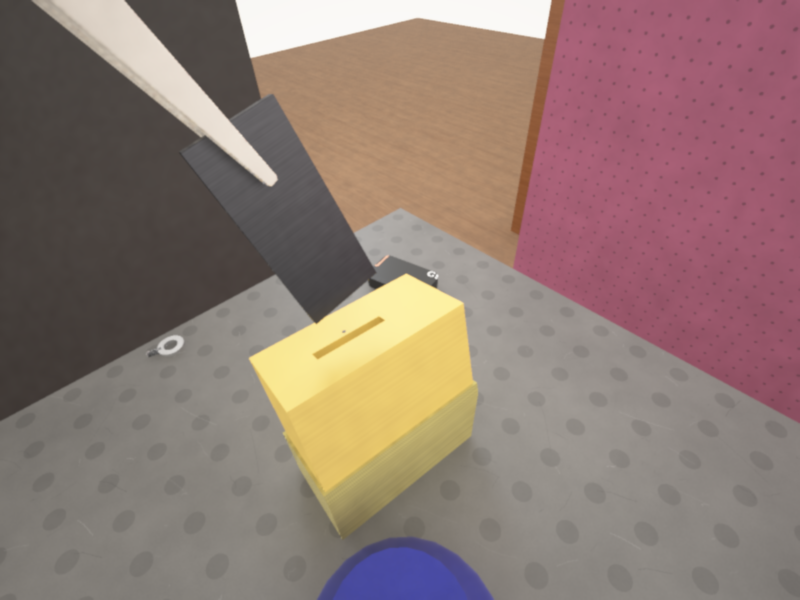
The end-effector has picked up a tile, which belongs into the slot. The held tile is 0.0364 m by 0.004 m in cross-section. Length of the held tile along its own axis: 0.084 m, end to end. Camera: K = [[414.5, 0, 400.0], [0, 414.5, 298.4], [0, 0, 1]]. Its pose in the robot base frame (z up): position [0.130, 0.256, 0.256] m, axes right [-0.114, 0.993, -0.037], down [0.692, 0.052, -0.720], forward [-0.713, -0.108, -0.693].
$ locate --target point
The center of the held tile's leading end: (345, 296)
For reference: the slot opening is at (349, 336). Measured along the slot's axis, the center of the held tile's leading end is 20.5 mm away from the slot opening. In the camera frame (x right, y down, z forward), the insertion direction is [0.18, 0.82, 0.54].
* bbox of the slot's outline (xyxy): [312, 315, 385, 359]
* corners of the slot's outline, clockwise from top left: (312, 354), (379, 315), (385, 320), (317, 359)
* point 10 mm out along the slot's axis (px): (344, 320)
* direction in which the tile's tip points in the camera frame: [0.38, 0.68, 0.63]
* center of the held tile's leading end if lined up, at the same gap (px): (338, 301)
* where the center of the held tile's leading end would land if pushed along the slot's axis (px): (356, 331)
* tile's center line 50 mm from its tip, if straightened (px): (313, 191)
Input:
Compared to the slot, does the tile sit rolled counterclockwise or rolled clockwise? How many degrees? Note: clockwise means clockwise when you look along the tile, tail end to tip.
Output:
0.0 degrees
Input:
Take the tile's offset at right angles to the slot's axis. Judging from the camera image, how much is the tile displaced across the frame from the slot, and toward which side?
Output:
3.5 mm toward the right
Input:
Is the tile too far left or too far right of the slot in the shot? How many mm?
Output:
Right, 3.5 mm
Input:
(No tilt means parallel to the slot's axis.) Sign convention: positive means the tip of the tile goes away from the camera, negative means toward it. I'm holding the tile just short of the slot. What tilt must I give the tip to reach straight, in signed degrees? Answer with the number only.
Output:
-5.5
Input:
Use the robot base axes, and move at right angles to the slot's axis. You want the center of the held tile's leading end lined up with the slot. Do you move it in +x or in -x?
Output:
+x
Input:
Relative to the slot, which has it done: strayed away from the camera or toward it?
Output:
away
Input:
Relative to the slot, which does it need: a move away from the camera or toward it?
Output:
toward
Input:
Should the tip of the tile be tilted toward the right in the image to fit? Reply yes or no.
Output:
no
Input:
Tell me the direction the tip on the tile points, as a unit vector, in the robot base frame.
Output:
[-0.02, 0.34, -0.94]
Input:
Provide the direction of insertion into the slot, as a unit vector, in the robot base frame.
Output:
[0.17, 0.16, -0.97]
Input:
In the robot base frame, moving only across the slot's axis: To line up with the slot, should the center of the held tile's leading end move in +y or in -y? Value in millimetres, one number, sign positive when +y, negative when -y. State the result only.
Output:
-2.4
